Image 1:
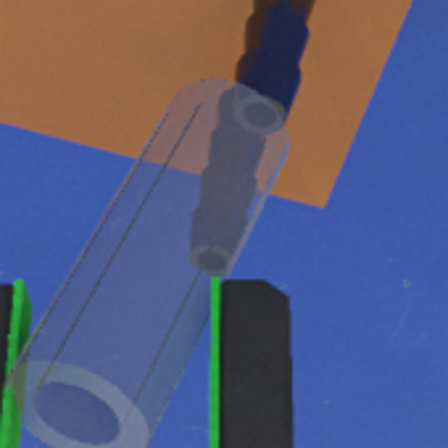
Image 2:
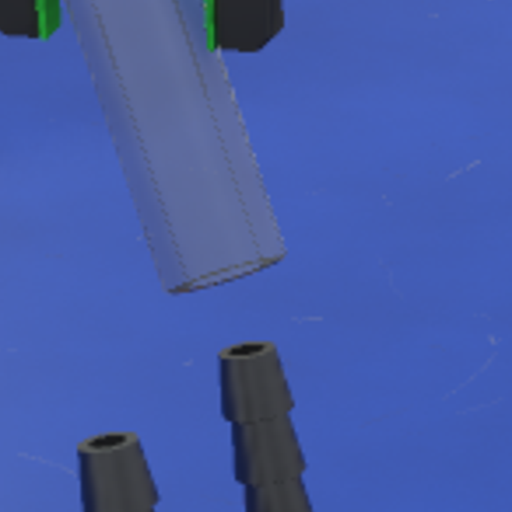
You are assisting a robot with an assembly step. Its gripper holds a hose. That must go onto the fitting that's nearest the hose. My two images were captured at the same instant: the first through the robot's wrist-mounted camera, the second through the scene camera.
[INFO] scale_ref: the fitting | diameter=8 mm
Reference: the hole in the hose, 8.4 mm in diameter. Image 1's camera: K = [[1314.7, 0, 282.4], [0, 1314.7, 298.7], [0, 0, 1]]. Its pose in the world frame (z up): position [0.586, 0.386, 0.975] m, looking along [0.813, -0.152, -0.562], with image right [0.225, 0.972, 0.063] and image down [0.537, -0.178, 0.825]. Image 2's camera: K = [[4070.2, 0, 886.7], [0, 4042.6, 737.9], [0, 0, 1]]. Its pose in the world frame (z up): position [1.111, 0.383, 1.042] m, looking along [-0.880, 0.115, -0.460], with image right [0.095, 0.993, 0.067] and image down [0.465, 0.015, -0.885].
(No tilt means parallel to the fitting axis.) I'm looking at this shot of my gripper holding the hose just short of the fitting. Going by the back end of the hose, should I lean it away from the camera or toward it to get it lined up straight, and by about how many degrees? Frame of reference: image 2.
Toward the camera, 9°

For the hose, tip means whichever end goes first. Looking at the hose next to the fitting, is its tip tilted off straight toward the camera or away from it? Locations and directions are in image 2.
Its tip is tilted off toward the camera.

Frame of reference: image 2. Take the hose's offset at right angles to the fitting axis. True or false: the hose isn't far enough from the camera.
False

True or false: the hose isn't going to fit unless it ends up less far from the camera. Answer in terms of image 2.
True

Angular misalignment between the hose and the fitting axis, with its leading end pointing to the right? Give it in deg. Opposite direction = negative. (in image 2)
7

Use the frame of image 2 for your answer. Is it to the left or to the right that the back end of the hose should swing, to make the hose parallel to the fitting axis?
Right
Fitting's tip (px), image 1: [260, 115]
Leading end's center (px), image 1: [229, 129]
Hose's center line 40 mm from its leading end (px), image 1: [82, 402]
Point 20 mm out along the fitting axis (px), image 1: [232, 248]
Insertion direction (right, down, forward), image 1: [0.13, -0.79, 0.60]
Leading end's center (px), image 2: [226, 275]
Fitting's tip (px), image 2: [246, 349]
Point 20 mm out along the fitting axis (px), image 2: [211, 172]
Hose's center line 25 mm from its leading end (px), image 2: [151, 53]
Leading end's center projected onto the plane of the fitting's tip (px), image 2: [238, 337]
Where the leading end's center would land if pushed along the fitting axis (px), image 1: [239, 83]

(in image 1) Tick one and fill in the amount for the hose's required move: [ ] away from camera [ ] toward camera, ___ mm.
Away from camera, 4.2 mm

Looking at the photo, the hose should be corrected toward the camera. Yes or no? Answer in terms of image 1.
No
